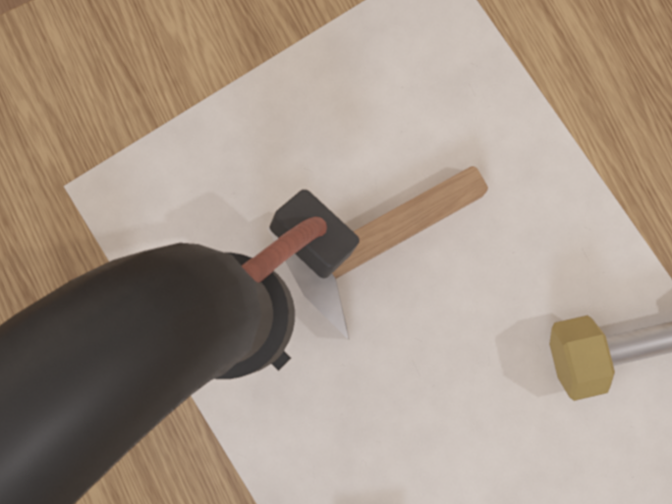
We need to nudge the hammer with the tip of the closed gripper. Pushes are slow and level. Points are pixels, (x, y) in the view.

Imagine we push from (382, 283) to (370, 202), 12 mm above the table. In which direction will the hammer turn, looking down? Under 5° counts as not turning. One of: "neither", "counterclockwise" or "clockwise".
counterclockwise
